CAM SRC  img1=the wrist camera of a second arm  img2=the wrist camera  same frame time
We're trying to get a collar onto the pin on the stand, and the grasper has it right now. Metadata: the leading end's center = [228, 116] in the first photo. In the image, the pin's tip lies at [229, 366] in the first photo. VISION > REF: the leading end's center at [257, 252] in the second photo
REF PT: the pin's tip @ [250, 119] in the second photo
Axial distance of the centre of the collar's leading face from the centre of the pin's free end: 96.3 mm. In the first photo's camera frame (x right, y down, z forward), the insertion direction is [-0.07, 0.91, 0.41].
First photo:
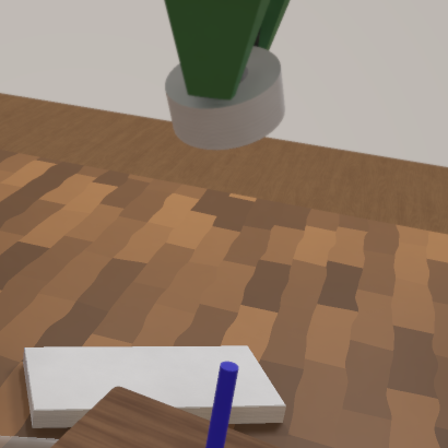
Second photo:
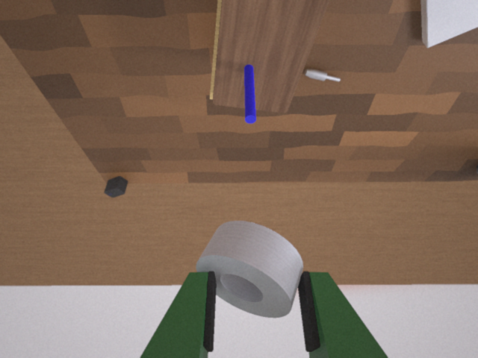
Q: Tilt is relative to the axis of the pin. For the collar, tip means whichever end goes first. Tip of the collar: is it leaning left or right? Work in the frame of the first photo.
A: Right.
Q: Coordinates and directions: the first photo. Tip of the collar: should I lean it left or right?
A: Left.
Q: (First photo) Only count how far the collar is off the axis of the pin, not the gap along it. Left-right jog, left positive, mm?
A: -15.3 mm
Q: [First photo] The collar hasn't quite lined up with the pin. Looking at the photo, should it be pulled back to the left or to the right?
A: It should be pulled back to the right.
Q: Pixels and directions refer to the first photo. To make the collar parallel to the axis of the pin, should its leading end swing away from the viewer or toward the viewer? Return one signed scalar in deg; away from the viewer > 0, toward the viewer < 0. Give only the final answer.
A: -22
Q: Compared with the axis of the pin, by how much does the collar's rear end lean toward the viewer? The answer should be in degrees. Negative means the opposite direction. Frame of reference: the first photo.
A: 22
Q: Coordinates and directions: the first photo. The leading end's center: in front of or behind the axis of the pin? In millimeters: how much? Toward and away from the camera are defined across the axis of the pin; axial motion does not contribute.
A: behind, 2.1 mm
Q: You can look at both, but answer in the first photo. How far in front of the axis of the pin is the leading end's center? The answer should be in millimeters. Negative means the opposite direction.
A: -2.1
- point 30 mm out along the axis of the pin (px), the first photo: [241, 297]
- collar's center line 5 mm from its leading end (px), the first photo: [226, 104]
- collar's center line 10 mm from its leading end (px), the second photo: [247, 273]
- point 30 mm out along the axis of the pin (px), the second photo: [251, 154]
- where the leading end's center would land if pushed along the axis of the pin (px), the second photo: [251, 100]
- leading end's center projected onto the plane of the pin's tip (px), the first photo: [190, 356]
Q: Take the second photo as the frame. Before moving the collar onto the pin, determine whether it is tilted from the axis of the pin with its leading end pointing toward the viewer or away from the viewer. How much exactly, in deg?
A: away, 13 degrees
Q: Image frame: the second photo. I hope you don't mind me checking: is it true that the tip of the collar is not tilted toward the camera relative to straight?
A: Yes
